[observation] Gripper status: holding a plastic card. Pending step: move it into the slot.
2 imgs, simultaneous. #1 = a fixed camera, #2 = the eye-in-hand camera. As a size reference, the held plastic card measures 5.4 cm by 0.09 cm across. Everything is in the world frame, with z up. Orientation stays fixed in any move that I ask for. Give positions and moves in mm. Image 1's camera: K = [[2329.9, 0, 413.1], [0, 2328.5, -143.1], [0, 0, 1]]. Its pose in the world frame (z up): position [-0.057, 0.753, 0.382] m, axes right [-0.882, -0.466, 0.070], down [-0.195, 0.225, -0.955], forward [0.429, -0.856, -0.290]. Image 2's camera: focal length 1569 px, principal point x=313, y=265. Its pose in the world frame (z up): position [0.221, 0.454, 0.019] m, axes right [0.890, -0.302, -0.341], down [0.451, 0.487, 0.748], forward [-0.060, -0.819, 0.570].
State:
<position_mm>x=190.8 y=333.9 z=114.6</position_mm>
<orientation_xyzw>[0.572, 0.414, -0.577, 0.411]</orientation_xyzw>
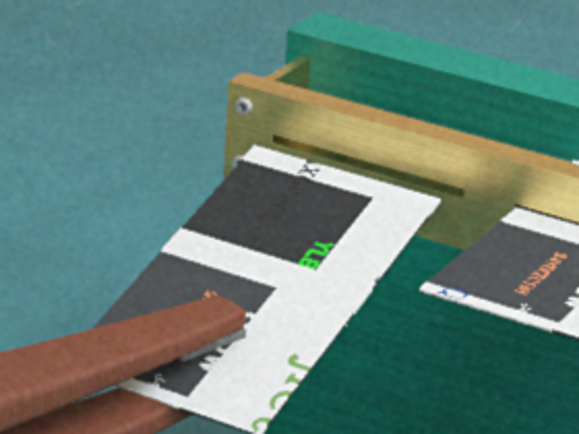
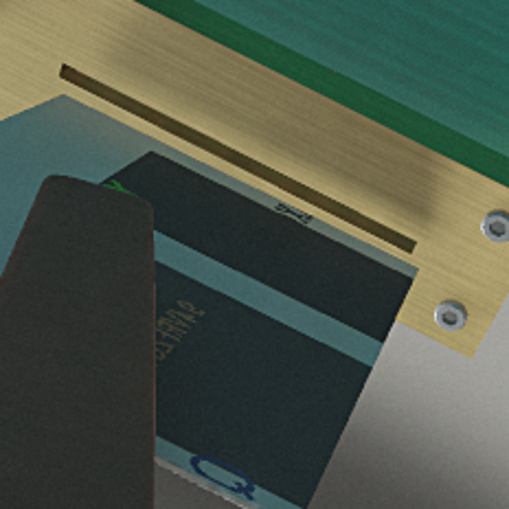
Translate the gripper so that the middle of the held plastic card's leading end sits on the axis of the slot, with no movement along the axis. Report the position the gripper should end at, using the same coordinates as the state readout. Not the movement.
x=188.2 y=333.9 z=115.1
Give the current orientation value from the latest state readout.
[0.572, 0.414, -0.577, 0.411]
